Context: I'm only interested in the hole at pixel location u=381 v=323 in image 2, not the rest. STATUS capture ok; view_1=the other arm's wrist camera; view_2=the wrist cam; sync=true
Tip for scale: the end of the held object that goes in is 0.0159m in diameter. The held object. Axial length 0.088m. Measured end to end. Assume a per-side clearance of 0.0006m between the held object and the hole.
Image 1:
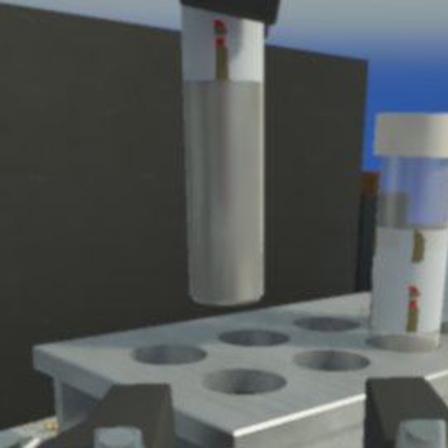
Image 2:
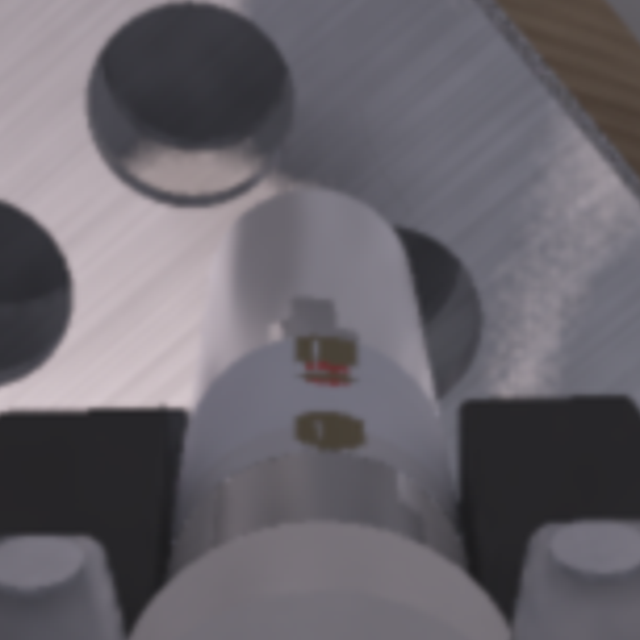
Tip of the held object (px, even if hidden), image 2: [310, 284]
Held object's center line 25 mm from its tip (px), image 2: [312, 374]
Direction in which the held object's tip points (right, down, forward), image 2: [0.00, -0.34, 0.94]
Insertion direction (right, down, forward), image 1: [-0.02, 0.94, 0.33]

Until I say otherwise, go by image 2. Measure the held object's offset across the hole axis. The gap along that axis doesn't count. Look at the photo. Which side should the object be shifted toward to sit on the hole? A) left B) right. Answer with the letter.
B

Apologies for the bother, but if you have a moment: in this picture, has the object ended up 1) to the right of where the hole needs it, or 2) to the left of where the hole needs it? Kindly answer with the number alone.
2

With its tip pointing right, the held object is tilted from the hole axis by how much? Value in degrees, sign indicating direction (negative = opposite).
1
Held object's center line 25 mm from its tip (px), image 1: [224, 179]
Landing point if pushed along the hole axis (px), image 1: [226, 344]
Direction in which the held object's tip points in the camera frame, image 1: [0.00, 0.94, 0.35]
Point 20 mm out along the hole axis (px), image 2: [395, 398]

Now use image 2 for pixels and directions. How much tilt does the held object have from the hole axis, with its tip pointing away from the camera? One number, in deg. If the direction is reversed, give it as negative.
1

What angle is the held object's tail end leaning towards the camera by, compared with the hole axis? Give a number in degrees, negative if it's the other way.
1

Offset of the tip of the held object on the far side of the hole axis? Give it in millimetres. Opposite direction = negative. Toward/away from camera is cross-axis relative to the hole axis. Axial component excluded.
-7.1

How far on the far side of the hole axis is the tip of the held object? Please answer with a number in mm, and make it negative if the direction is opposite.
-7.1
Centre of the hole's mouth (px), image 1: [253, 337]
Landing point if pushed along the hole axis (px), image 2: [307, 251]
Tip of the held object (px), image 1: [226, 298]

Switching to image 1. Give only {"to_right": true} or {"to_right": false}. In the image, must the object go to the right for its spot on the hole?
{"to_right": true}

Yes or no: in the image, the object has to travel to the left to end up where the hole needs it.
No
